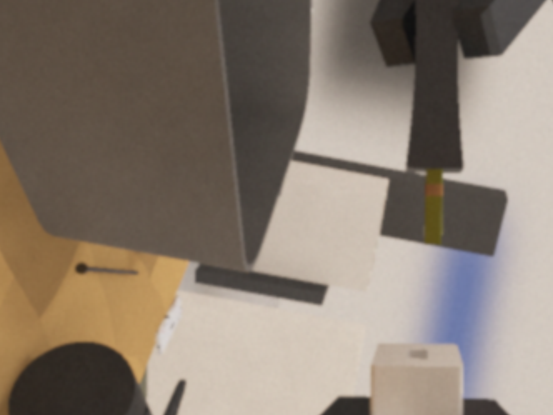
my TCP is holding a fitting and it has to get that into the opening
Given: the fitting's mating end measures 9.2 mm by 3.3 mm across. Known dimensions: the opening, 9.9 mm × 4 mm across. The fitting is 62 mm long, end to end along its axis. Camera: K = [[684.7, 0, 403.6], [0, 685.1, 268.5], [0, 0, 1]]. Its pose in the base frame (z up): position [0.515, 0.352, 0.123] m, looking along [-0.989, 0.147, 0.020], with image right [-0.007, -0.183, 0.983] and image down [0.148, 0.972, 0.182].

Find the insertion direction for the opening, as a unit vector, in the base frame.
[0.08, 0.98, 0.17]

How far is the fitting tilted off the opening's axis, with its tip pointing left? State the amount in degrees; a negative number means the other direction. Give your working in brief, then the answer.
Tip at (432, 244)
30 mm back along its center line: (435, 89)
If it were straight, that would be at (435, 89)
The difference has a component of 0.3 px right
At about 5.14 px/mm, that's 0.3 / 5.14 = 0.1 mm
Its rear end leans asin(0.1 / 30) = 0° that way
Answer: 0

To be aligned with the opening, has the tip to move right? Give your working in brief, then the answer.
Tip at (432, 244), opening at (417, 354)
Gap along the axis ≈ 22.3 mm
Pushed straight in, it lands at (430, 355)
Its miss has a component of 13.3 px right
Scale that way ≈ 4.98 px/mm
Offset = 13.3 / 4.98 = 2.7 mm
Answer: no

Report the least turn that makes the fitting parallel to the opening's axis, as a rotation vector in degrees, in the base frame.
[0, 0, 0]
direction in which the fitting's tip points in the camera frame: [-0.02, 1.00, 0.07]
